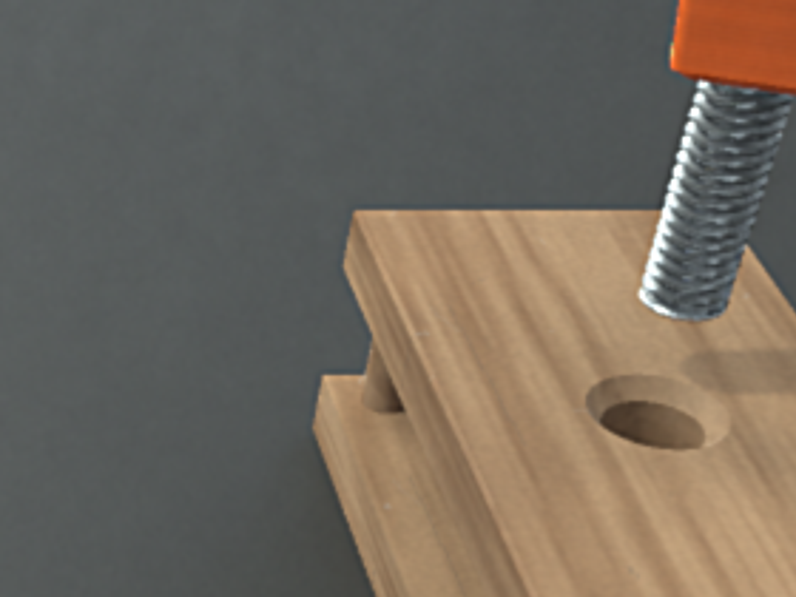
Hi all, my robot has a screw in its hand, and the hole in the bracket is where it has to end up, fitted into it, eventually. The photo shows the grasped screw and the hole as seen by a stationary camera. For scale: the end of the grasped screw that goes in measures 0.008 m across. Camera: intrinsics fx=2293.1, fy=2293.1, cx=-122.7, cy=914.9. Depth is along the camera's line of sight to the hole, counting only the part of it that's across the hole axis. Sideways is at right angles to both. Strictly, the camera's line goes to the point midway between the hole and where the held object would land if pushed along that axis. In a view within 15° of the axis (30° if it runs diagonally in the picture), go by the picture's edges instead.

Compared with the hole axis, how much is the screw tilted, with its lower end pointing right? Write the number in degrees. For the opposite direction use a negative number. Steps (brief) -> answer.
Lower end at (682, 302)
10 mm back along its center line: (713, 198)
If it were straight, that would be at (713, 198)
The difference has a component of 0.0 px left
At about 11.86 px/mm, that's 0.0 / 11.86 = 0.0 mm
Its upper end leans asin(0.0 / 10) = 0° that way
Final answer: 0
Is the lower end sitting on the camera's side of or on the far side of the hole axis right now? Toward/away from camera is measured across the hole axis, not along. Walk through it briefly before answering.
Lower end at (682, 302), hole at (657, 411)
Gap along the axis ≈ 7.3 mm
Pushed straight in, it lands at (660, 373)
Its miss has a component of 37.8 px away from the camera
Scale that way ≈ 5.41 px/mm
Offset = 37.8 / 5.41 = 7.0 mm
Final answer: Far side
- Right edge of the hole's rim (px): (710, 423)
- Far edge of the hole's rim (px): (665, 386)
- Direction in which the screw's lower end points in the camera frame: [-0.03, 0.72, 0.69]
